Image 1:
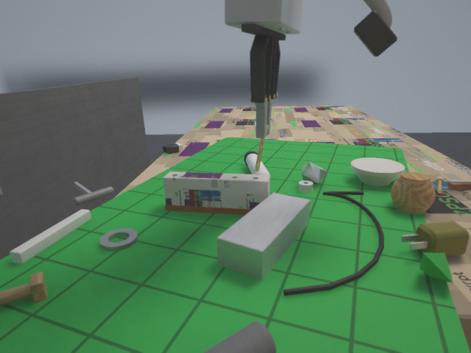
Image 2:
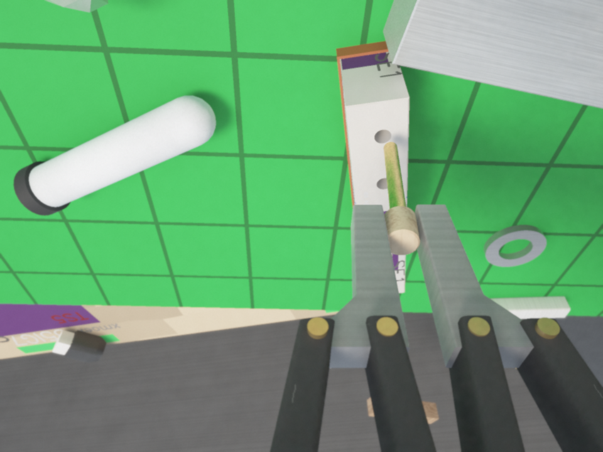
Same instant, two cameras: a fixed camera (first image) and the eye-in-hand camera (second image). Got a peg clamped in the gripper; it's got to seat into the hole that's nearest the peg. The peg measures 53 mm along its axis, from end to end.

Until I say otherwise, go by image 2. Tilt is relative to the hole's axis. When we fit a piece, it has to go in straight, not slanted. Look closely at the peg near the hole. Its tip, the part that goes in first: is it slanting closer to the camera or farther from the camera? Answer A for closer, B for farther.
B
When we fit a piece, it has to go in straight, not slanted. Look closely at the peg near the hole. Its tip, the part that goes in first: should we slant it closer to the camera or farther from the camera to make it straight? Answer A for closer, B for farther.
A
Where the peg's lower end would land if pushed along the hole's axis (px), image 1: (256, 178)
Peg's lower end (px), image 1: (256, 170)
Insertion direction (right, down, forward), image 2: [0.00, -0.74, 0.67]
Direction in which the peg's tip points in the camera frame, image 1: [-0.14, 0.94, 0.30]
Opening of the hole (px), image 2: (382, 136)
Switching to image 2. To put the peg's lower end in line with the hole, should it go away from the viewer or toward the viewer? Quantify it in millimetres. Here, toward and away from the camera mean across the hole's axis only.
Away, 1.4 mm
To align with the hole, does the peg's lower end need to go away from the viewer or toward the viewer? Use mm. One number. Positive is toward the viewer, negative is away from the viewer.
-1.4
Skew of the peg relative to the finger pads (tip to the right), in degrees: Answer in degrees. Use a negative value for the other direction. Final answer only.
5
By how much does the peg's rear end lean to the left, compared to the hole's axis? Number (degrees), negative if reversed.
3
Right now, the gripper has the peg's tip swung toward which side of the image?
Right
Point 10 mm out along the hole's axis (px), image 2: (386, 152)
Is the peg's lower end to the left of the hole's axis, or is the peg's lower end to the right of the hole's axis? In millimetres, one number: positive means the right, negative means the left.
1.9
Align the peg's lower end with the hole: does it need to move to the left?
Yes
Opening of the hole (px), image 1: (255, 178)
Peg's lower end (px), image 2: (390, 147)
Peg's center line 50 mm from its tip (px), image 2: (401, 235)
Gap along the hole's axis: 9.5 mm
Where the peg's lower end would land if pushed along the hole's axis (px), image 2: (387, 132)
